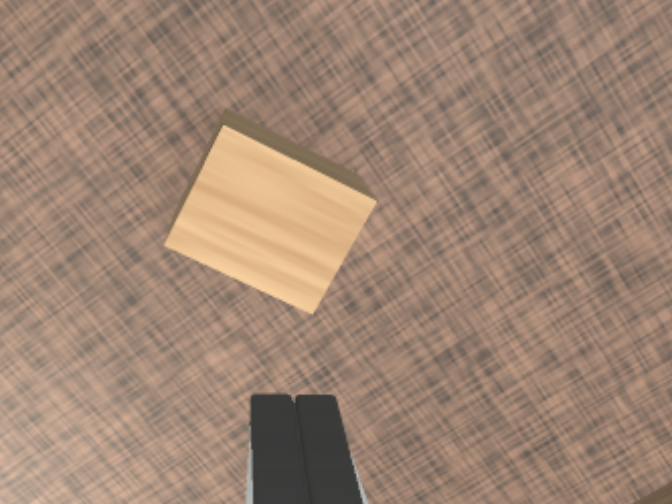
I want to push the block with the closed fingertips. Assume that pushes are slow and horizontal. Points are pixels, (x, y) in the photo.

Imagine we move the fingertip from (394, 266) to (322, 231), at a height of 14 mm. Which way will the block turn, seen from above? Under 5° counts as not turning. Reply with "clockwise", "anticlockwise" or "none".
none
